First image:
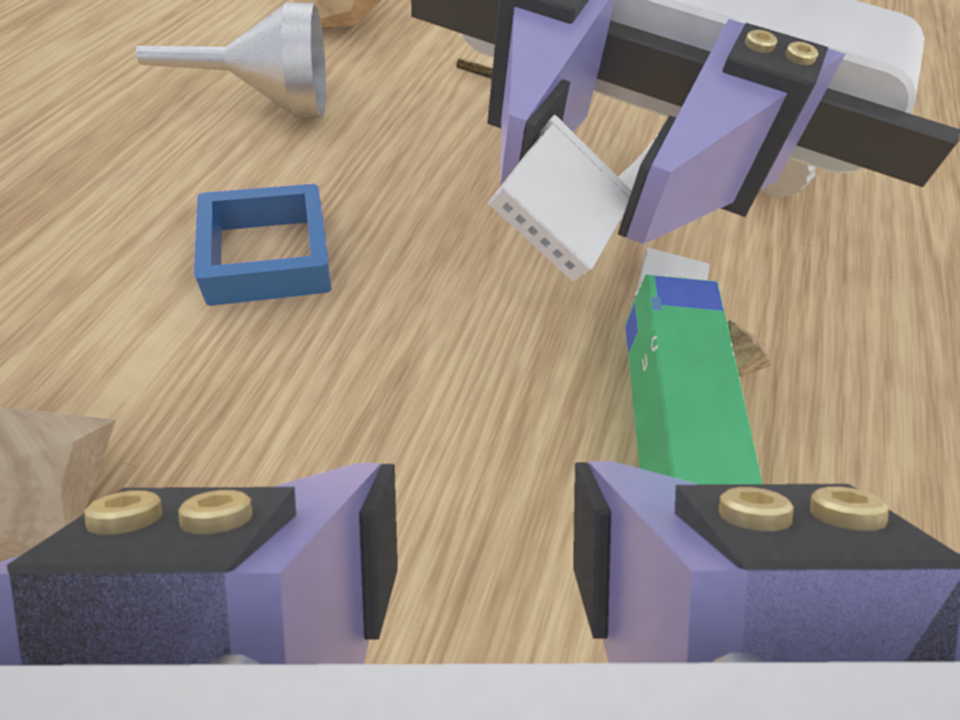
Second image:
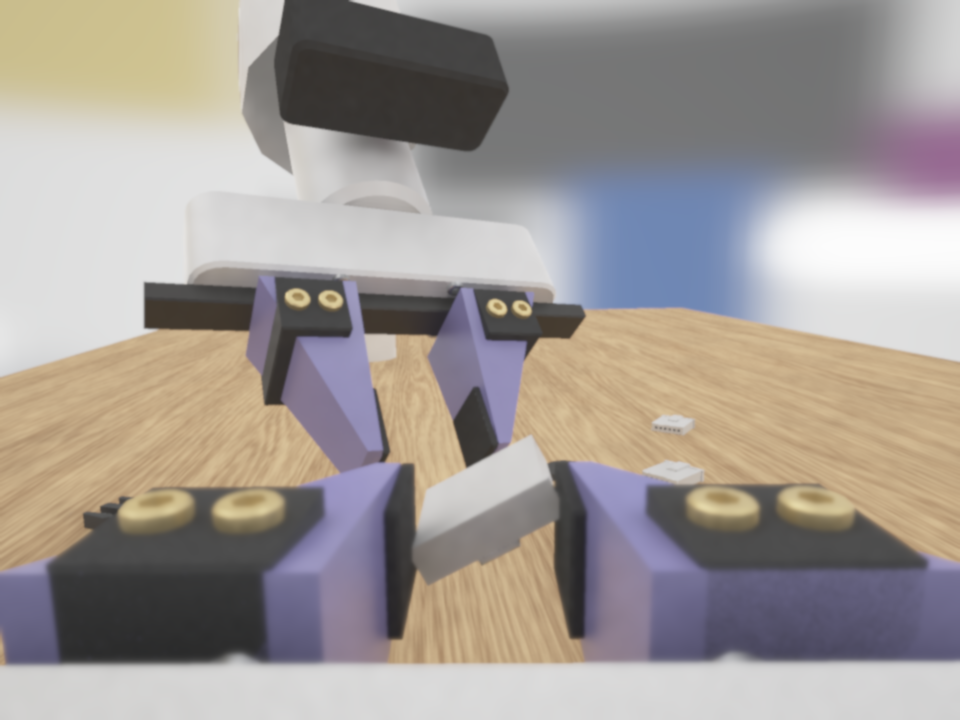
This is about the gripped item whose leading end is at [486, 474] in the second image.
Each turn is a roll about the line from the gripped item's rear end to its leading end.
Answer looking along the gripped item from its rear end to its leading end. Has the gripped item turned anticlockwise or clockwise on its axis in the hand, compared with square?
anticlockwise

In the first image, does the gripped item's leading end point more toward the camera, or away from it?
toward

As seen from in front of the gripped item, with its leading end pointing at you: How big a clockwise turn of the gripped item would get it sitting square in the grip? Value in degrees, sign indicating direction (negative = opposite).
-28
